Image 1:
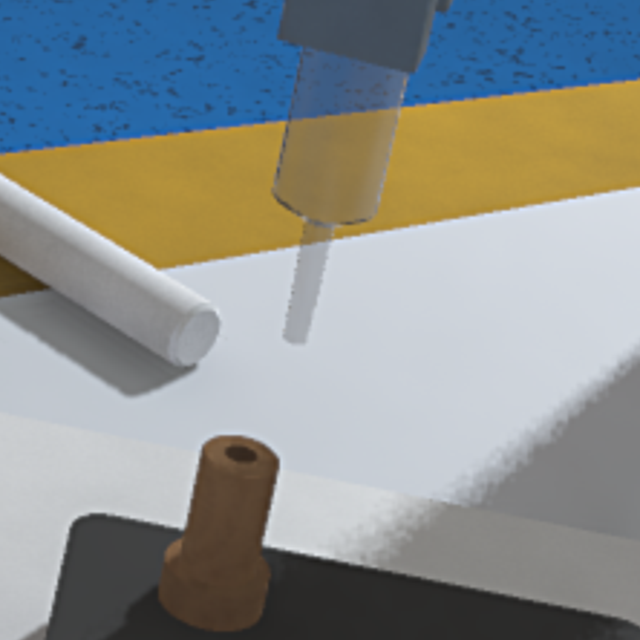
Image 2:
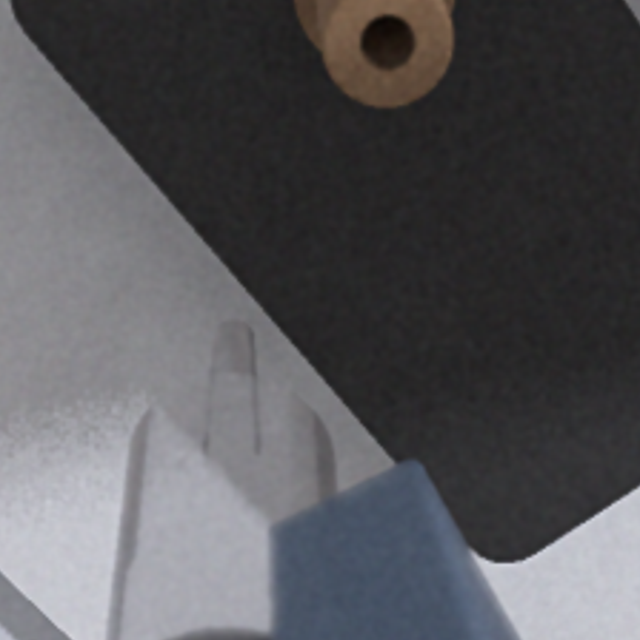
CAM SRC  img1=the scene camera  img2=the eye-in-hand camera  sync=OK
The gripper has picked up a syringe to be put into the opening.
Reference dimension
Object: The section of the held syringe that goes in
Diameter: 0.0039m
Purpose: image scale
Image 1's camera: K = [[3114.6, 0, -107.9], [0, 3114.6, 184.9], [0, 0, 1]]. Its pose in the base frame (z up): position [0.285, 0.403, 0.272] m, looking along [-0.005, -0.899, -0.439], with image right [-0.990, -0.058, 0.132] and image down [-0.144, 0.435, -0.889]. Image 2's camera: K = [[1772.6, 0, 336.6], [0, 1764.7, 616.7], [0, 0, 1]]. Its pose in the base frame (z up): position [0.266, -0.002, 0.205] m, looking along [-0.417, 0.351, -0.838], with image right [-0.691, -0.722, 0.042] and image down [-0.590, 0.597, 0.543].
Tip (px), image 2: x=233, y=338
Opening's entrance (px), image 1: x=241, y=454
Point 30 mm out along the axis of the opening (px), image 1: x=280, y=269
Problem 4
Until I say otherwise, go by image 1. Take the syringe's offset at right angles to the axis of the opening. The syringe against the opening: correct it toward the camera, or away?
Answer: away
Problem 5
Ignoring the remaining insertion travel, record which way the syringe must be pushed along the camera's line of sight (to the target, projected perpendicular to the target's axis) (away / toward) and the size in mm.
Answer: Away, 19.1 mm
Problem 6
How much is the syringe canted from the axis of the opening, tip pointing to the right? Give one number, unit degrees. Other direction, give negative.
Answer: 0
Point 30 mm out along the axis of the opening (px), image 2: x=415, y=155
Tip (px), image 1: x=294, y=339
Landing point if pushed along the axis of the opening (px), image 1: x=253, y=528
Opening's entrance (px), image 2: x=387, y=42
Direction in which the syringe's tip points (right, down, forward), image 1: [-0.13, 0.89, 0.44]
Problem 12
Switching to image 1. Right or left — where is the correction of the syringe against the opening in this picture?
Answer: Left
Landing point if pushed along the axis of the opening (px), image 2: x=236, y=202
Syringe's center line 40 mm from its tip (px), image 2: x=228, y=625
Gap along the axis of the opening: 29.8 mm
